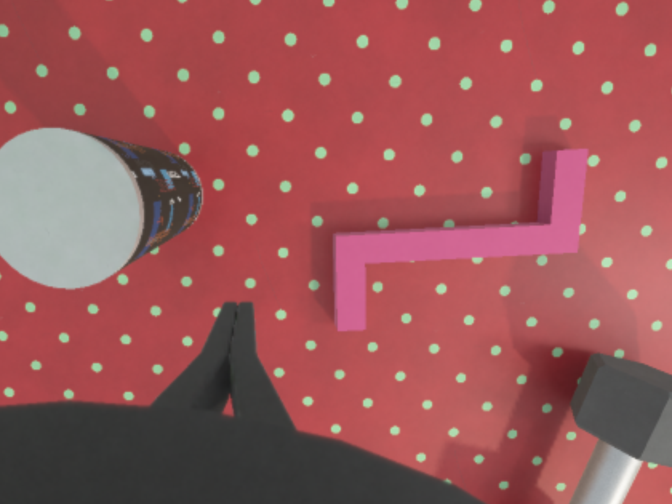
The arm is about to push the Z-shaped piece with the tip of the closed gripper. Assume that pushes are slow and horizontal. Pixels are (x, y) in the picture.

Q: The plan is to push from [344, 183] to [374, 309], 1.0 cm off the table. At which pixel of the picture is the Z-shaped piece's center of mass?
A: [452, 242]

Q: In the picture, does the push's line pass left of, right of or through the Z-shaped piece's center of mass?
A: Left of it

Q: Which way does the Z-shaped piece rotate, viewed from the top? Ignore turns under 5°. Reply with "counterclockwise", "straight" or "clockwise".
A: counterclockwise
